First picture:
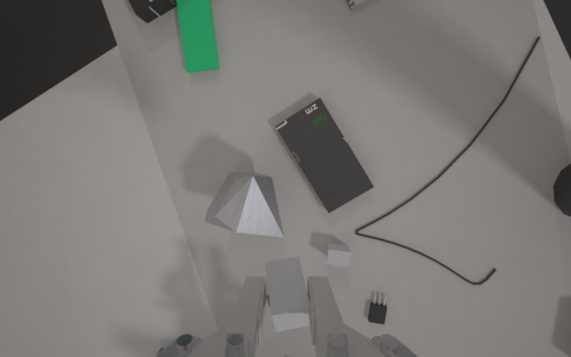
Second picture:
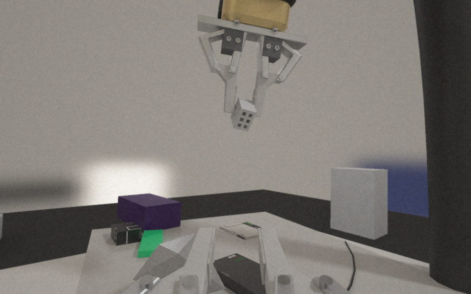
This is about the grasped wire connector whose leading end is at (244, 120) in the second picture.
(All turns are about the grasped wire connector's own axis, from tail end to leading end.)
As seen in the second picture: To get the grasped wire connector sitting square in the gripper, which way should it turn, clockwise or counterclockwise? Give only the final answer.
counterclockwise
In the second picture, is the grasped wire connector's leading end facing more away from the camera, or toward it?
toward
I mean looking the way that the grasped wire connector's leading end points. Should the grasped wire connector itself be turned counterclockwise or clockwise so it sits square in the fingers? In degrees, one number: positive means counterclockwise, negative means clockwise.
-9
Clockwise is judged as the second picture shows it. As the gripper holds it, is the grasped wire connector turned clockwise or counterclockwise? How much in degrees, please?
clockwise, 9°
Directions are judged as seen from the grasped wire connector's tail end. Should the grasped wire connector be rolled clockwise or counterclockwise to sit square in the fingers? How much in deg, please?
clockwise, 9°
